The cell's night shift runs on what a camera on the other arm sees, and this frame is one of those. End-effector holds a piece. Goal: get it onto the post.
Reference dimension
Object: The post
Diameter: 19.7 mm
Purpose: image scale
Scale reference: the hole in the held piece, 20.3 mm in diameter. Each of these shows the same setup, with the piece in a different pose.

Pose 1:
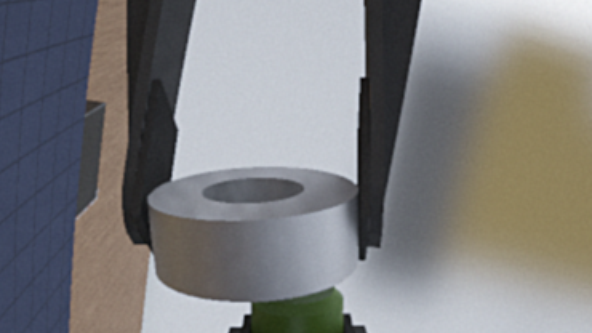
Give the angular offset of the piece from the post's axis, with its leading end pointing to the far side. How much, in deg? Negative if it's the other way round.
0.2

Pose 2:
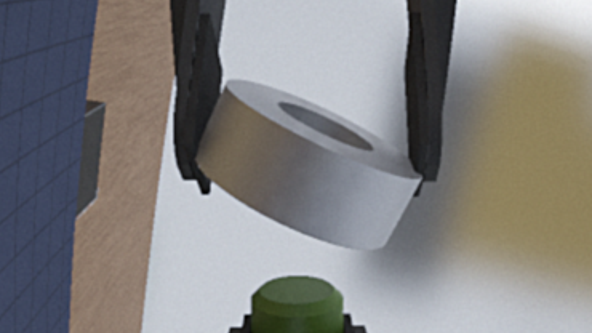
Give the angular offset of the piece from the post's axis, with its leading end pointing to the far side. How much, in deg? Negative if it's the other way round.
2.6

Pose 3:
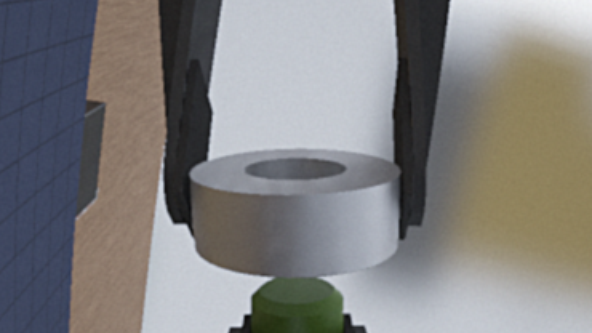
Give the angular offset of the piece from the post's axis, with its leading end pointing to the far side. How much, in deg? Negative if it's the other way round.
0.0

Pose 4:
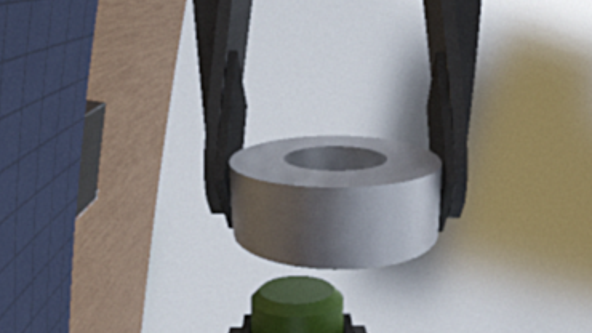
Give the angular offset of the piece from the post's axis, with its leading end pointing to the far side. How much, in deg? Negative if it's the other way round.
2.3

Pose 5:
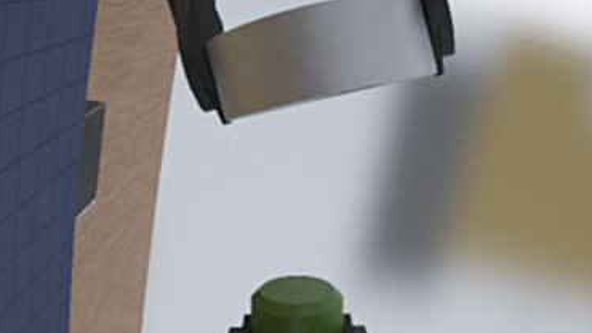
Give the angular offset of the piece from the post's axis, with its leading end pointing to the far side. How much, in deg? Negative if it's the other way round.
-8.2

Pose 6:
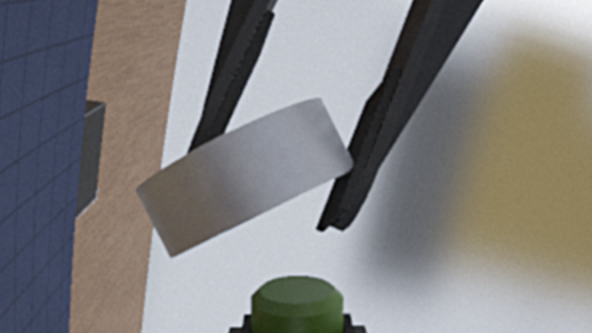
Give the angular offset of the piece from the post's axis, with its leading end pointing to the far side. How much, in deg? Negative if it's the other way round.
-14.7

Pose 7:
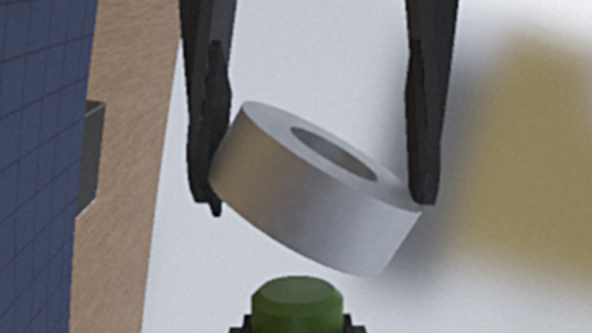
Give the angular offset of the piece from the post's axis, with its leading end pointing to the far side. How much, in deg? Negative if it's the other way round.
2.2

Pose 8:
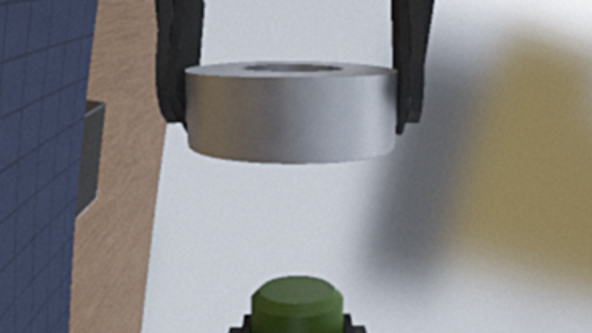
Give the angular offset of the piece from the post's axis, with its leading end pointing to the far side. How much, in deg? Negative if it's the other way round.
0.1
